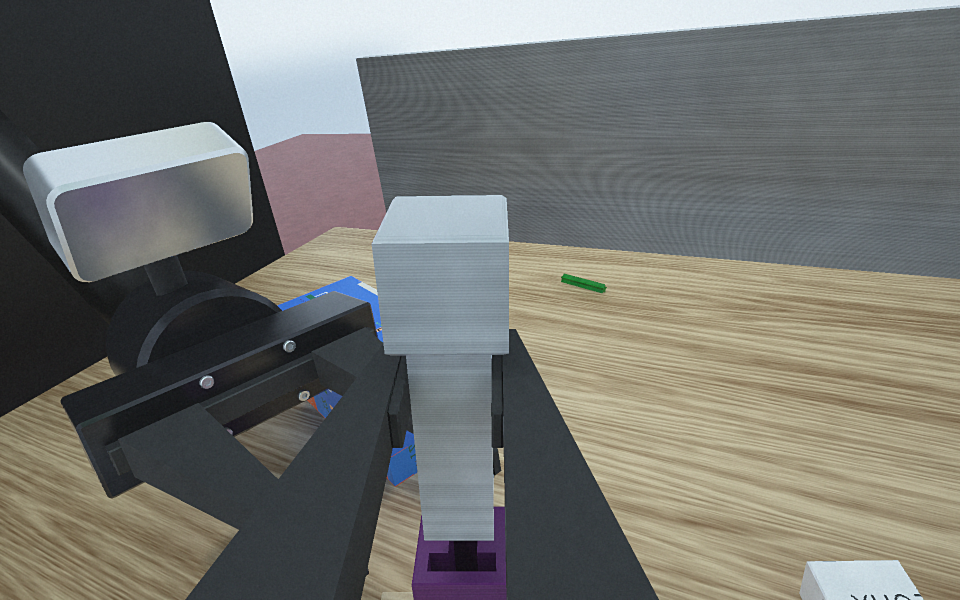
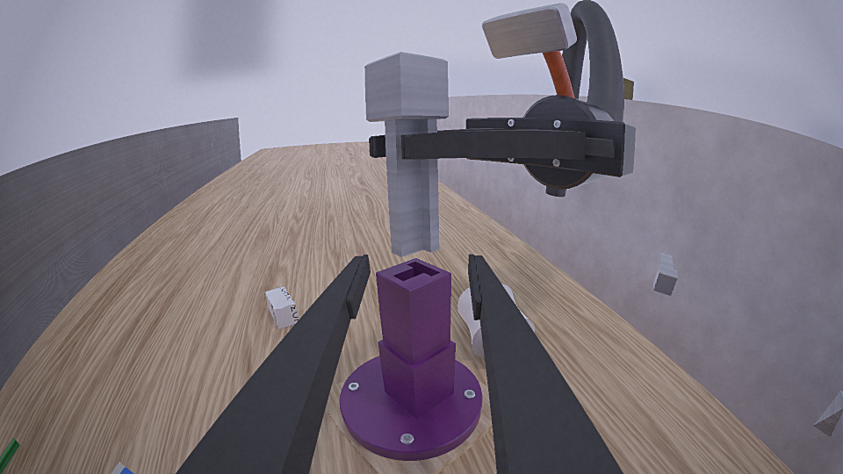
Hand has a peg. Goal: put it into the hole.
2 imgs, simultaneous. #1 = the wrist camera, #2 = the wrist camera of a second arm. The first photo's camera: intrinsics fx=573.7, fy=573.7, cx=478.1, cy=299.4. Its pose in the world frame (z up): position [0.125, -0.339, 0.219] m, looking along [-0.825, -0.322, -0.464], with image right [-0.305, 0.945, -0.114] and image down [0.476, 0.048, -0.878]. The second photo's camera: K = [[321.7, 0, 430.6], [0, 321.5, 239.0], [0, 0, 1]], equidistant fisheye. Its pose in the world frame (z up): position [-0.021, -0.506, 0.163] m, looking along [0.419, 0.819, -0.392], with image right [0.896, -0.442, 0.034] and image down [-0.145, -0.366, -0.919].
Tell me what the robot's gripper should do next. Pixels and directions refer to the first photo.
It's lined up and straight, so slide it straight in.
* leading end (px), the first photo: x=460, y=512
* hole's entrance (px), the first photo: x=463, y=542
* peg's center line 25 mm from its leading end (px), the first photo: x=456, y=438
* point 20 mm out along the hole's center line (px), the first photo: x=458, y=487
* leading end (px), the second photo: x=412, y=249
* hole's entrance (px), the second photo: x=413, y=272
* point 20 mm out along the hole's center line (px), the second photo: x=411, y=230
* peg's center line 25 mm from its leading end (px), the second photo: x=409, y=194
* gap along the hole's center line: 11.1 mm
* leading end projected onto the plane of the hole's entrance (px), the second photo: x=412, y=272
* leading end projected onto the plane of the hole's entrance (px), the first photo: x=463, y=541
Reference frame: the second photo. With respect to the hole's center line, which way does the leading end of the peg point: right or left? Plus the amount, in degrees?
0°
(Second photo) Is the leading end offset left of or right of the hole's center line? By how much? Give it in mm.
left, 0.1 mm
